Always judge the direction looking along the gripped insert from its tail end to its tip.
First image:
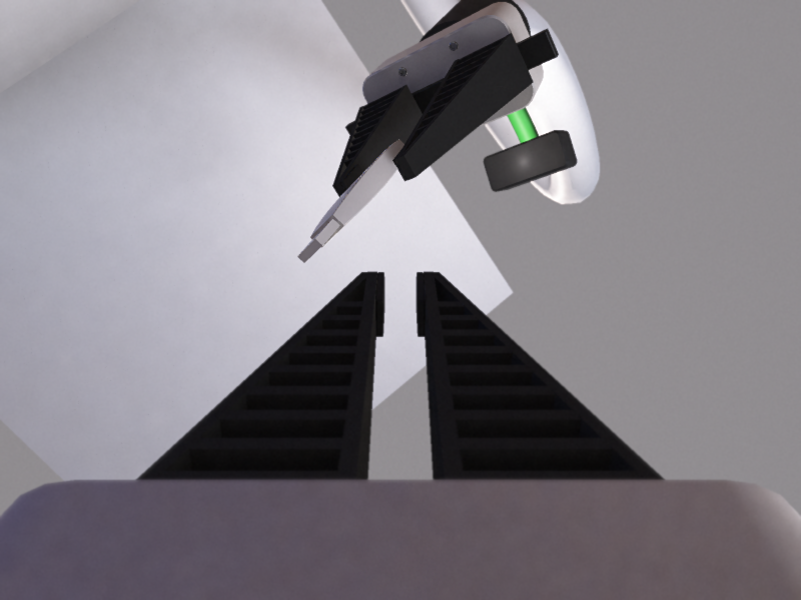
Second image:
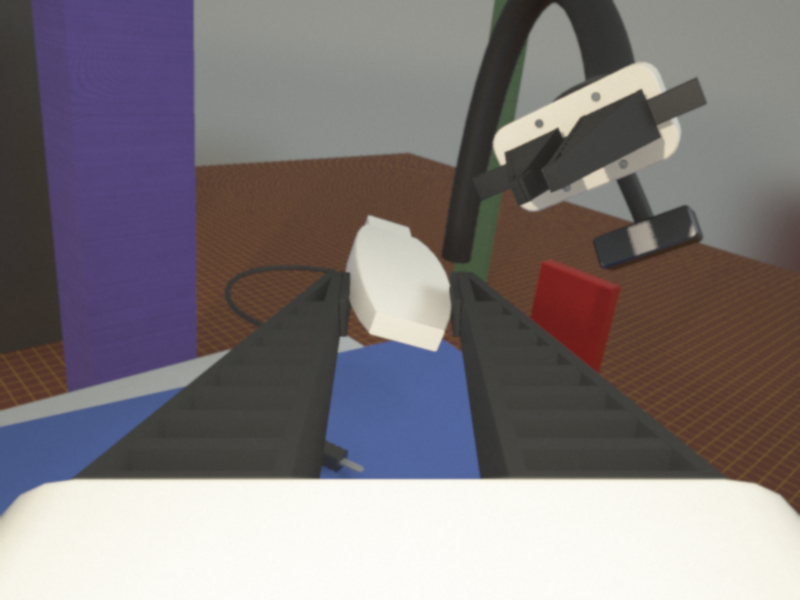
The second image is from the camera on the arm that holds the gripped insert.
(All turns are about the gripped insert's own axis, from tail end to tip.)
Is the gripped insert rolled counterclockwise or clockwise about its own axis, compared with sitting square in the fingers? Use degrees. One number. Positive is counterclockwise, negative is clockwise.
-19.4
